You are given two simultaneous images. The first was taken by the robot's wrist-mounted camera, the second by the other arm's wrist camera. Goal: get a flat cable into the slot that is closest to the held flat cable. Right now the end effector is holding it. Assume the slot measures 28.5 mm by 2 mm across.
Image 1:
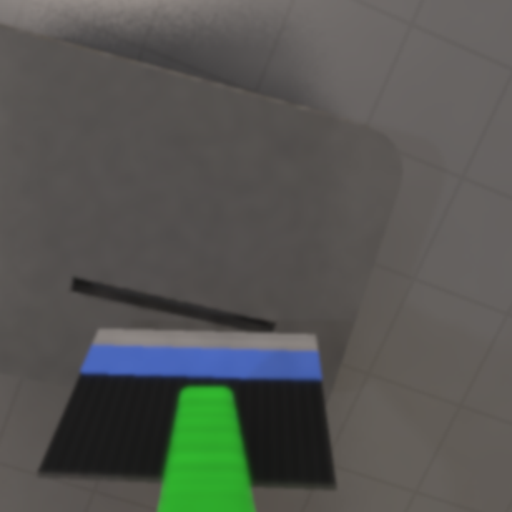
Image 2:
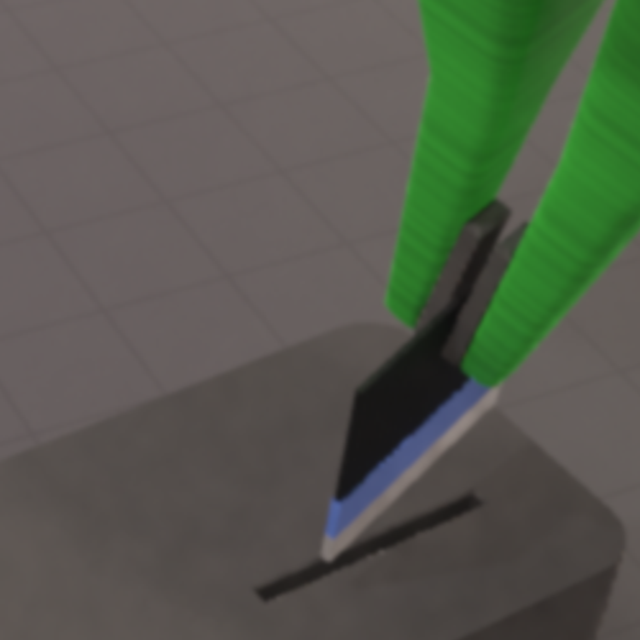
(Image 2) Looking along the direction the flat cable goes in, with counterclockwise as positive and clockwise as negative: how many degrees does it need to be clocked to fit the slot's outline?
-15.6°

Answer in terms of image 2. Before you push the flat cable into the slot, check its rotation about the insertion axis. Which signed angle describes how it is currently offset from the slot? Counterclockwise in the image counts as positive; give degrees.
+15.6°

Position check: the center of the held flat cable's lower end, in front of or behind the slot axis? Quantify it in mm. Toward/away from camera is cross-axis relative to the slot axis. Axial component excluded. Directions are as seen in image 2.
behind, 3 mm

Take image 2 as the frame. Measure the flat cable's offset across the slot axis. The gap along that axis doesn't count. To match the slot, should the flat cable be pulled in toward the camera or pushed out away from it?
Pulled in

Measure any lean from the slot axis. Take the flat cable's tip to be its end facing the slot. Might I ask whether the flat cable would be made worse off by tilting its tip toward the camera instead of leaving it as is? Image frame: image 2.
No

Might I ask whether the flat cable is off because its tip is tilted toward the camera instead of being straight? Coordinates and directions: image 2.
No

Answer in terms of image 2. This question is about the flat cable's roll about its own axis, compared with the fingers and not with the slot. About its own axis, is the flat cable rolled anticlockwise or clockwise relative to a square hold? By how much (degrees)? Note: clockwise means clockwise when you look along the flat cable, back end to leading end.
anticlockwise, 1.1°
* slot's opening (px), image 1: (175, 308)
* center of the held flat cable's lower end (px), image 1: (206, 335)
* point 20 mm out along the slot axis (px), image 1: (182, 372)
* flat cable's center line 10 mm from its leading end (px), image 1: (199, 378)
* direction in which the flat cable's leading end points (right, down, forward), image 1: [0.07, -0.36, 0.93]
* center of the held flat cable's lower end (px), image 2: (410, 477)
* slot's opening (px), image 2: (372, 544)
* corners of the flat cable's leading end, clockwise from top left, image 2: (321, 555), (486, 396), (495, 402), (329, 561)
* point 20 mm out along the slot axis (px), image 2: (399, 399)
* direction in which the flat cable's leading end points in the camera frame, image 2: [0.02, 0.58, 0.82]
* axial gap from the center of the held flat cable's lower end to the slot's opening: 8 mm
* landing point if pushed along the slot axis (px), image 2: (399, 531)
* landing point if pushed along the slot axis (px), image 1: (201, 313)

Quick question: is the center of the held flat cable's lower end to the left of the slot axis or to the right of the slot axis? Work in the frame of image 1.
right

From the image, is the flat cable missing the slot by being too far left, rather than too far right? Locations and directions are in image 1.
No
